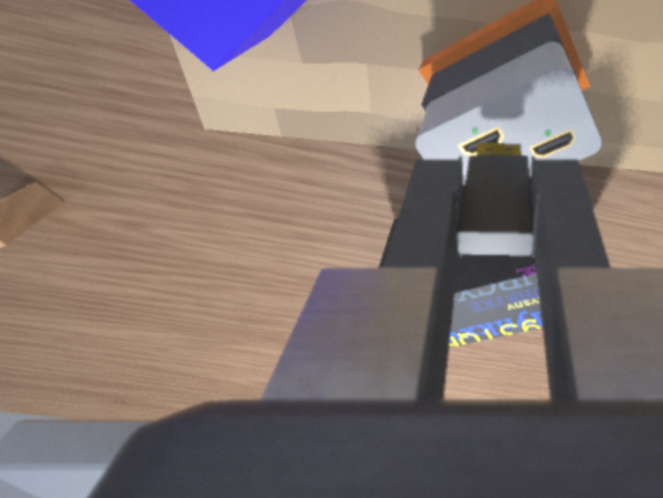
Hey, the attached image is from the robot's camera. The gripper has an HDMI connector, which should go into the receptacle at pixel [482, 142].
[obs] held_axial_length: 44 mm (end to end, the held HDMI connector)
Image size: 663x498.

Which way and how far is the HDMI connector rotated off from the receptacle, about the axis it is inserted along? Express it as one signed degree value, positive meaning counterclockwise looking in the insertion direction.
-27°
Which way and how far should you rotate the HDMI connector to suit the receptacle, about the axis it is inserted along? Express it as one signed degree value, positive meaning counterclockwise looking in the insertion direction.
+27°
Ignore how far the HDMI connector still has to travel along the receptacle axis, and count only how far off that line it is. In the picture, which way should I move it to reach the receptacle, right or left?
left
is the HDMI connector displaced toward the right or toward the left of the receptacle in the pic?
toward the right
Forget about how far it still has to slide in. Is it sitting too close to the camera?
Yes
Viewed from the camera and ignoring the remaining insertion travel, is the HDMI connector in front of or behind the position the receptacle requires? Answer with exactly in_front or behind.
in_front
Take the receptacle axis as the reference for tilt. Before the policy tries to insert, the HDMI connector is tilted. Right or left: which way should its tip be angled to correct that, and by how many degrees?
Left, 2 degrees
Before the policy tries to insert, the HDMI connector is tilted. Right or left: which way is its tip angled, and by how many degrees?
Right, 2 degrees
